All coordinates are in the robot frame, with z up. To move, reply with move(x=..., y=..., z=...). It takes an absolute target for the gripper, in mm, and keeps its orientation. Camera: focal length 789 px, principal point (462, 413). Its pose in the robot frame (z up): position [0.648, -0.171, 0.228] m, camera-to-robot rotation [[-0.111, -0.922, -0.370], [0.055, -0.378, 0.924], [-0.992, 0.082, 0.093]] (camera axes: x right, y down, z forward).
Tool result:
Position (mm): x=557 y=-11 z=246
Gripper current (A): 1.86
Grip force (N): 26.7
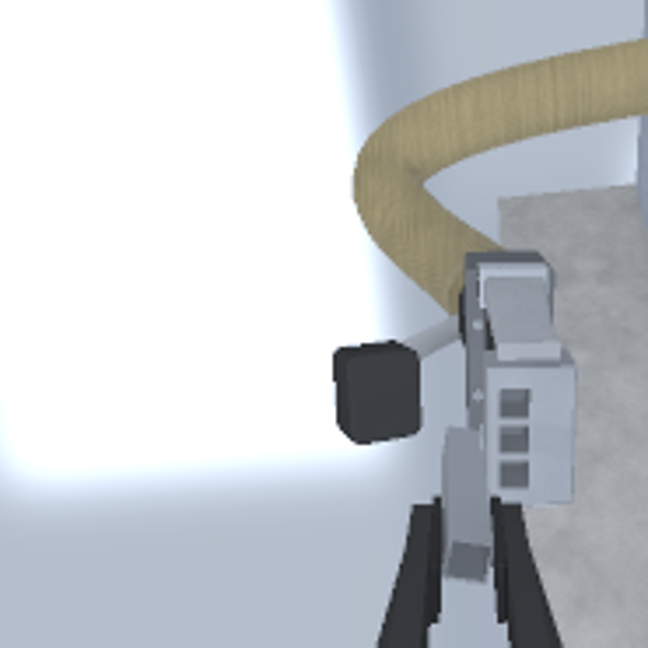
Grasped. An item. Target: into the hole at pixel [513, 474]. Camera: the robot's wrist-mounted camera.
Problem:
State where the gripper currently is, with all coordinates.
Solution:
x=557 y=-11 z=246
